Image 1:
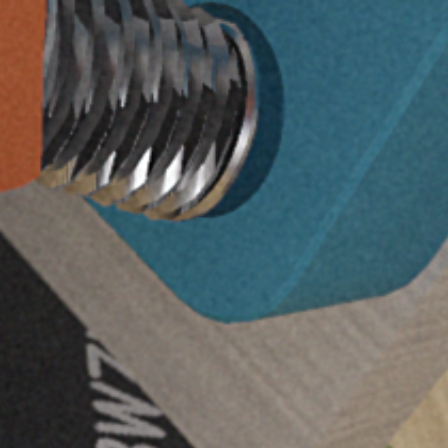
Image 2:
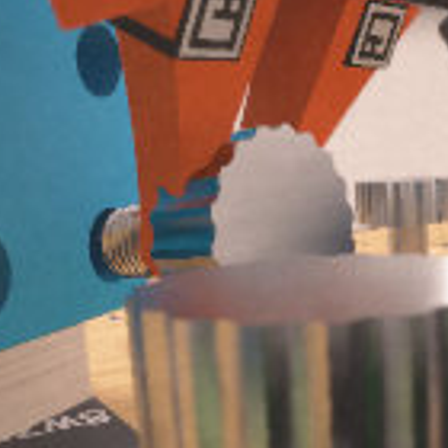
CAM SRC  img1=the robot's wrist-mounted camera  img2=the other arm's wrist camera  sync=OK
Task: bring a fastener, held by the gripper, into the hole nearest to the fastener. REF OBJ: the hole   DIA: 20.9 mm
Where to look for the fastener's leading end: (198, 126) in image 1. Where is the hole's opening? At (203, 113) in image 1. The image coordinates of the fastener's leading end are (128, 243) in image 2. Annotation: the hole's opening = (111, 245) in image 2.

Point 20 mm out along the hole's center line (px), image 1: (62, 108)
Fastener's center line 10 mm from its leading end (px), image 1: (117, 97)
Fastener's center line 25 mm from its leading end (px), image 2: (187, 238)
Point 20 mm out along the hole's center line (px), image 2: (173, 245)
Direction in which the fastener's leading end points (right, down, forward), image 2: [-0.72, 0.06, 0.69]
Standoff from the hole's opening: 3.6 mm
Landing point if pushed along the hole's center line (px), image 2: (117, 243)
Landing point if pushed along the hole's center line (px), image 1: (221, 126)
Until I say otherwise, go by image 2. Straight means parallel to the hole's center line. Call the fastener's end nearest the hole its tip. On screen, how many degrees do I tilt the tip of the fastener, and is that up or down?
2°, up
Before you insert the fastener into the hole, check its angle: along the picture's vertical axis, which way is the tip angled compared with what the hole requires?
Down
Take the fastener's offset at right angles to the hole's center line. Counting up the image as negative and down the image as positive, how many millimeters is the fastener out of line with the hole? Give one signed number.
-0.7 mm
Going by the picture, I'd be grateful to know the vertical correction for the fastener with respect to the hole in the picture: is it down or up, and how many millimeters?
Down, 0.7 mm
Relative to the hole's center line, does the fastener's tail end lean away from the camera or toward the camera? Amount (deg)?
Toward, 19 deg
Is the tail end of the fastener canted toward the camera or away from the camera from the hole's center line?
Toward
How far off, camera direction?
2.7 mm too far from the camera.
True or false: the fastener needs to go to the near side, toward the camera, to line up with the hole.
True
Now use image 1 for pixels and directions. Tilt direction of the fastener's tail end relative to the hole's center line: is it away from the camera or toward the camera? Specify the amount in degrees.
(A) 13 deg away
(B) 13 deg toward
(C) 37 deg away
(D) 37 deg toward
A
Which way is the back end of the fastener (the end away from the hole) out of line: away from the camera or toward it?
Away from the camera
